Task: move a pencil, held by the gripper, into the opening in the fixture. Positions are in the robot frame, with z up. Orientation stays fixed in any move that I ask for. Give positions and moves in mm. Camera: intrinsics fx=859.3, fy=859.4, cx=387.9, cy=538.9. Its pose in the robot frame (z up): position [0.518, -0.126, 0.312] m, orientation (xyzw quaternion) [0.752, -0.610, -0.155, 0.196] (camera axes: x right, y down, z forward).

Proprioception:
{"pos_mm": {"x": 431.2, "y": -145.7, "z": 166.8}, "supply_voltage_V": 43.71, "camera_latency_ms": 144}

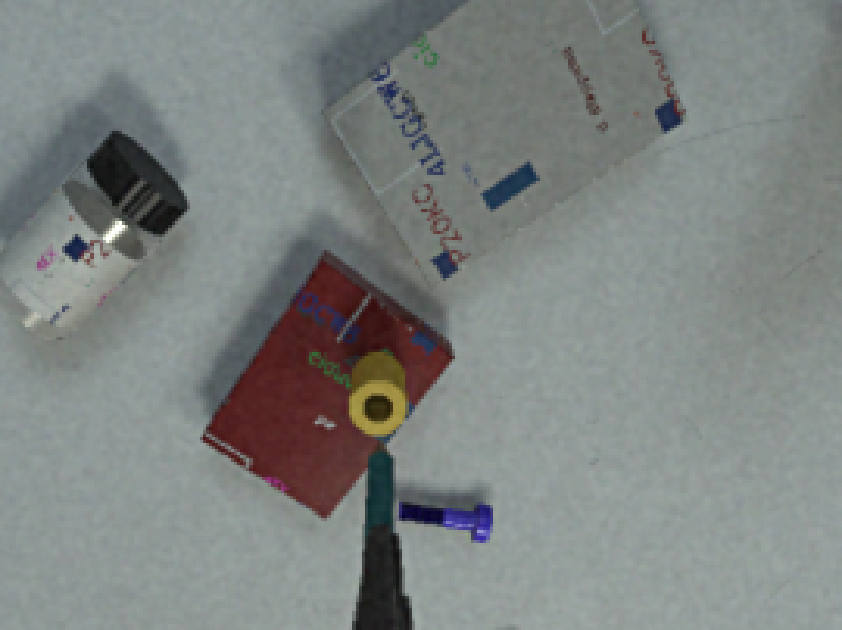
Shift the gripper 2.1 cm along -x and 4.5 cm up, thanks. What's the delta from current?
{"x": -21.0, "y": 0.0, "z": 45.0}
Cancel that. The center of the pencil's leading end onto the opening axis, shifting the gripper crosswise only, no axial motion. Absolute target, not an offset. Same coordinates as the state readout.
{"x": 427.5, "y": -145.4, "z": 166.8}
